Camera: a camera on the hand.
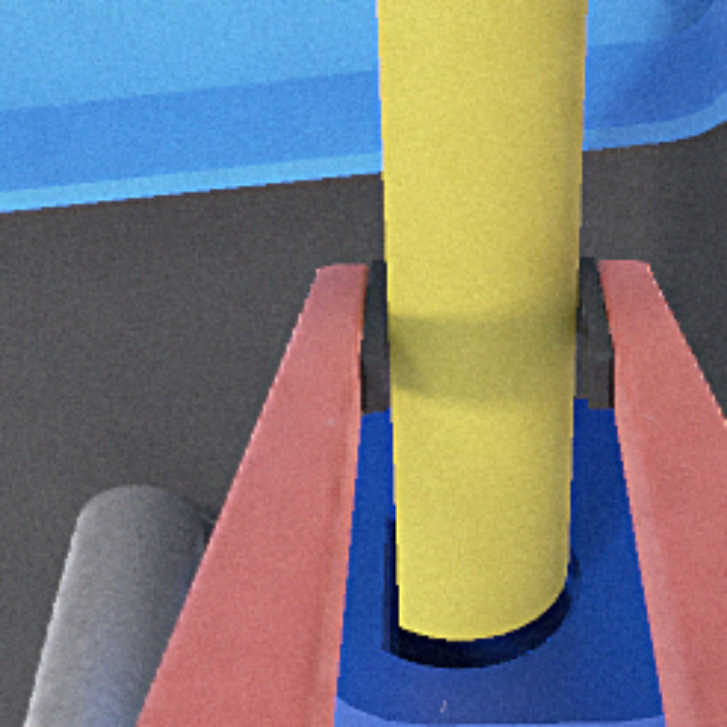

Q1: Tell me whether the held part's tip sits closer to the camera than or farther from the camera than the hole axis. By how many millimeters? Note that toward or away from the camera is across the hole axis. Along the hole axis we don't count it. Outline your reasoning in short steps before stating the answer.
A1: Tip at (461, 570), hole at (459, 578)
Gap along the axis ≈ 1.8 mm
Pushed straight in, it lands at (462, 583)
Its miss has a component of 5.1 px closer to the camera
Scale that way ≈ 7.45 px/mm
Offset = 5.1 / 7.45 = 0.7 mm
Answer: Closer, 0.7 mm
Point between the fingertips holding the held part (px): (483, 283)
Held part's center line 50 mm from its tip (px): (457, 125)
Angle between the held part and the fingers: 74°
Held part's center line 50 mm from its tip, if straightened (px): (454, 126)
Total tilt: 0°
